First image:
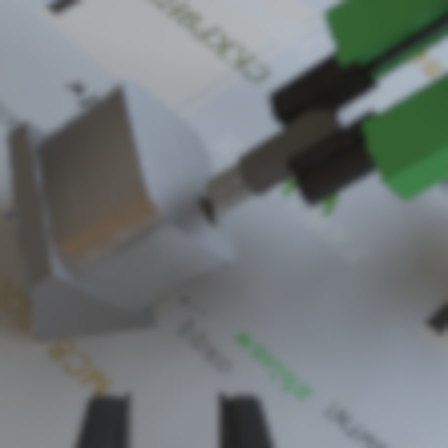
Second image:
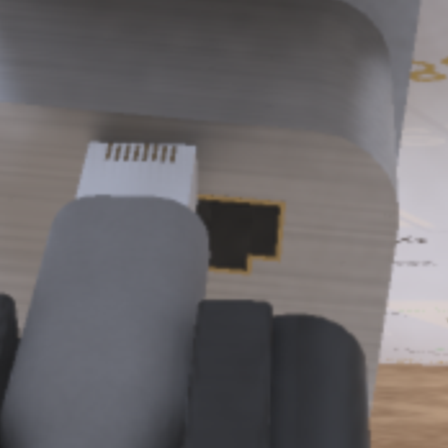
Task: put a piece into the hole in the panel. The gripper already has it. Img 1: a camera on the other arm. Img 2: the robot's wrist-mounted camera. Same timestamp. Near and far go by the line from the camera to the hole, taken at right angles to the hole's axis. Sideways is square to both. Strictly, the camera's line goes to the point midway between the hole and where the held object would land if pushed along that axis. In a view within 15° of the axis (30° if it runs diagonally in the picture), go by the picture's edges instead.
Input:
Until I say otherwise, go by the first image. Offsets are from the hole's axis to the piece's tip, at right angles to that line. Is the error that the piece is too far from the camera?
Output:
Yes

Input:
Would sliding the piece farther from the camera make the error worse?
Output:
Yes

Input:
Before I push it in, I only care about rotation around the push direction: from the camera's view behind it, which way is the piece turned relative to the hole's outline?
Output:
Counterclockwise

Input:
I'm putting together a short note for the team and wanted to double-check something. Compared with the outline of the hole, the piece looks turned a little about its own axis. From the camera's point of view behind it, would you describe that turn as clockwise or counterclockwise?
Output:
Counterclockwise

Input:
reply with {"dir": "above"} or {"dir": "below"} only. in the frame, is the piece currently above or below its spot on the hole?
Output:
{"dir": "above"}

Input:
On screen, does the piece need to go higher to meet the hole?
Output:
No

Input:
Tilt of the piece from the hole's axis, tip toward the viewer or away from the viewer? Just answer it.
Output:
away
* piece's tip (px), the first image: (214, 197)
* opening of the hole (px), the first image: (208, 211)
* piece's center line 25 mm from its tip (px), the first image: (272, 162)
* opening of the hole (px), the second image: (226, 227)
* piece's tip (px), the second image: (144, 169)
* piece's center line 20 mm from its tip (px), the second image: (125, 271)
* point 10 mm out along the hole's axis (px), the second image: (219, 273)
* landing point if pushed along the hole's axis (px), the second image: (144, 167)
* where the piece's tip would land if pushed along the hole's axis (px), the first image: (213, 197)

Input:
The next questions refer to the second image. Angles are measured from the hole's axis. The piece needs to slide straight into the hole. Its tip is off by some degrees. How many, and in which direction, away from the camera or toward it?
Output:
2 degrees, toward the camera.

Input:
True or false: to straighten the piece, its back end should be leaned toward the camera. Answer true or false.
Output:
true
